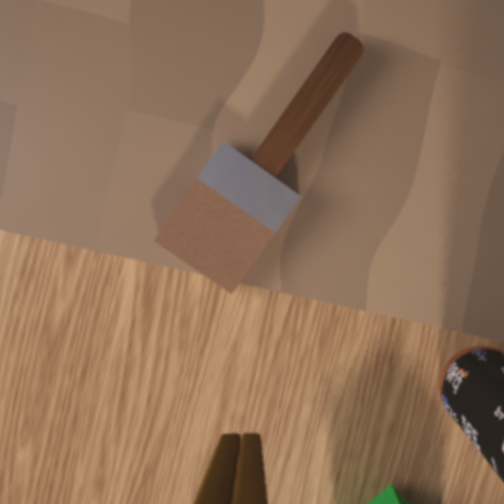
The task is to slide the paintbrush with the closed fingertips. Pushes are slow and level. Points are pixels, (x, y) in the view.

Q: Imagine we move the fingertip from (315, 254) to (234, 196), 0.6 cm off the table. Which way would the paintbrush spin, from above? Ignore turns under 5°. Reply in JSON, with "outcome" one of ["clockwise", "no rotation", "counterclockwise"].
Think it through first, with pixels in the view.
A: In the view, it goes mostly left.
The center of mass is at (255, 179).
The push's line passes below the center of mass.
Pushing left, below the center of mass, turns it clockwise.
Answer: {"outcome": "clockwise"}
